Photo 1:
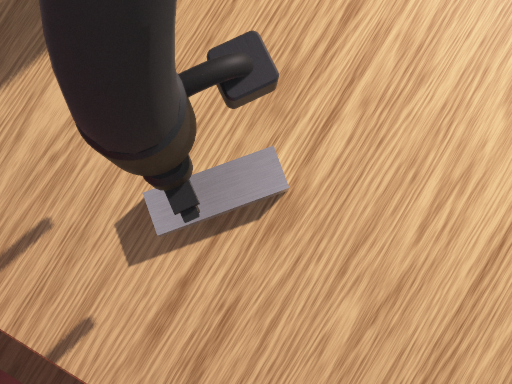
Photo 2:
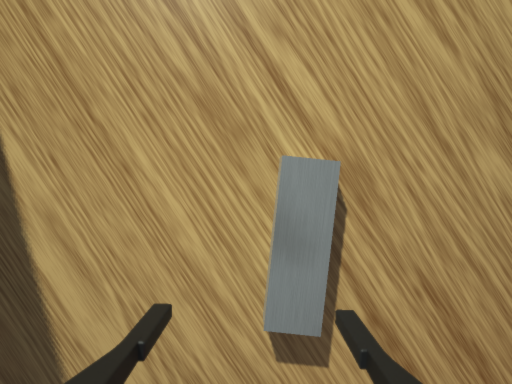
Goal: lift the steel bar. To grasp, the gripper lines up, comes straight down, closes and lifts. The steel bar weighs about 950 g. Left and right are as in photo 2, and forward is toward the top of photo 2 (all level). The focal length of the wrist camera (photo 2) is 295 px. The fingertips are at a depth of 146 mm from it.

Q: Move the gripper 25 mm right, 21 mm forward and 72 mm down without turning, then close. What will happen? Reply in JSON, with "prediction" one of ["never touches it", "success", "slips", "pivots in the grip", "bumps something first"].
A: {"prediction": "success"}
